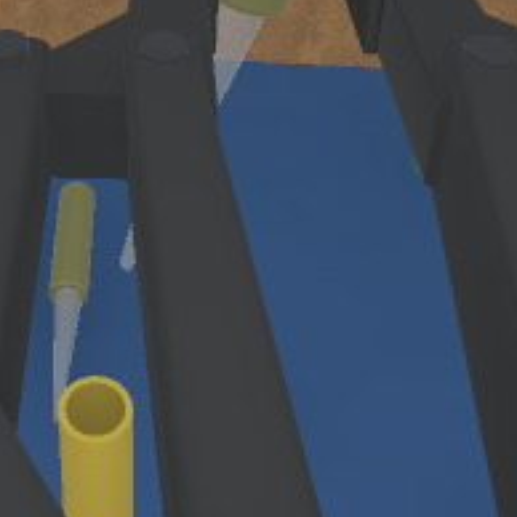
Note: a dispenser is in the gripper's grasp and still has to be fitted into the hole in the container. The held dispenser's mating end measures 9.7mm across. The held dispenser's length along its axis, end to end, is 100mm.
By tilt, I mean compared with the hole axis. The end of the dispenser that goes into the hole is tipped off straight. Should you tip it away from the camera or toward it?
away
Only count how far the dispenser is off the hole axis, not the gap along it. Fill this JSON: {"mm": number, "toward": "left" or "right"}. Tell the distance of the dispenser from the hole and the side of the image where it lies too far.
{"mm": 5, "toward": "right"}
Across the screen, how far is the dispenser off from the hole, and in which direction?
5 mm to the right
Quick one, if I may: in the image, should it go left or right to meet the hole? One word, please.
left
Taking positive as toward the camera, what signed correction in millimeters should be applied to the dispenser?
-3 mm
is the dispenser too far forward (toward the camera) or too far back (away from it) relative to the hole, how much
too far forward, 3 mm
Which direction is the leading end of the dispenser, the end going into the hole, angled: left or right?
left
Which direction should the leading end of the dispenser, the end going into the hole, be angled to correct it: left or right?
right
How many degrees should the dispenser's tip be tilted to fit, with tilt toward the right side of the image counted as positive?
19.7°
